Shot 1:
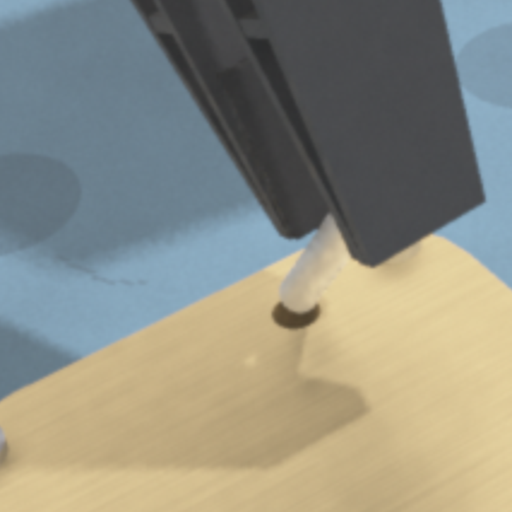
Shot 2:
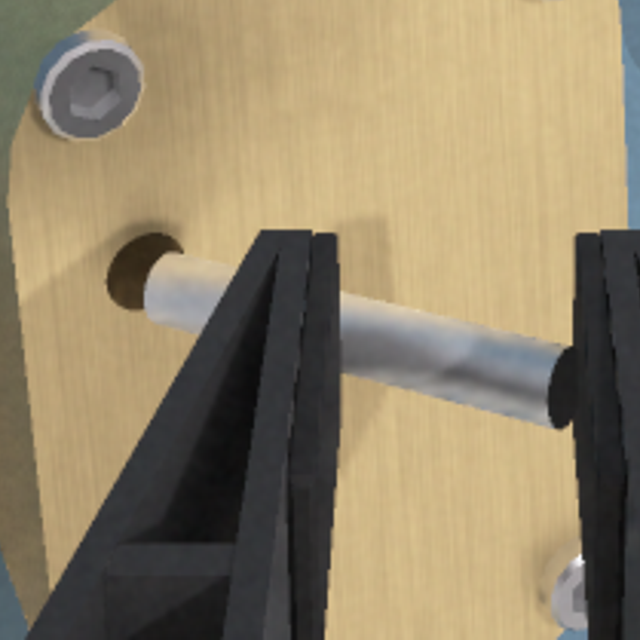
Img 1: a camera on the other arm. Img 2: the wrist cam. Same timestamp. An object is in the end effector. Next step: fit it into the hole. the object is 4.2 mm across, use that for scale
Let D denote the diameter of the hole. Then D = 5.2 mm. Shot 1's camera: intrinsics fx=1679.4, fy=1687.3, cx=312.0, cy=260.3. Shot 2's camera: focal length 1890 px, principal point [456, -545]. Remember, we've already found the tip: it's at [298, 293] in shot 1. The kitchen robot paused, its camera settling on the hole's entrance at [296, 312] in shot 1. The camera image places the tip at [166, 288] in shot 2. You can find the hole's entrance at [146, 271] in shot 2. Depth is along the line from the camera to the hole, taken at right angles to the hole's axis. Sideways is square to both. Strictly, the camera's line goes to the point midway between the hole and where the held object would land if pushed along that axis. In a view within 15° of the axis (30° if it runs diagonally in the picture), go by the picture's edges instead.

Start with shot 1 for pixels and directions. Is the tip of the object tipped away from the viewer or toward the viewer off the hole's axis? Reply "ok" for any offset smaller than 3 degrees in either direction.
away
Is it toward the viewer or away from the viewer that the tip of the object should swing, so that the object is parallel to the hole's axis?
toward
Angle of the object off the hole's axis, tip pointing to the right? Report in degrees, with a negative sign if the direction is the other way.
-19
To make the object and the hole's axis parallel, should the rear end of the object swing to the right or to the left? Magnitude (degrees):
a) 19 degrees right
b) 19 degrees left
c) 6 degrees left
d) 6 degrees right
b
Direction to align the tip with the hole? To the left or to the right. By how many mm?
1 mm left
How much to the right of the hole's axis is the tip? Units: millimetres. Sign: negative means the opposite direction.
+1
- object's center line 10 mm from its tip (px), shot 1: [325, 255]
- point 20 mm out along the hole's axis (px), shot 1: [273, 162]
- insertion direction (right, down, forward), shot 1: [0.10, 0.75, 0.65]
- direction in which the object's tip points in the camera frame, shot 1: [-0.28, 0.39, 0.88]
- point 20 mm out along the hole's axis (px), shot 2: [259, 467]
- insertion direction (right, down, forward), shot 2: [-0.45, -0.15, 0.88]
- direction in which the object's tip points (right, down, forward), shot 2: [-0.85, 0.04, 0.52]
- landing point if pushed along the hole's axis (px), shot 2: [152, 264]
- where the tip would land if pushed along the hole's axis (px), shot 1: [301, 313]
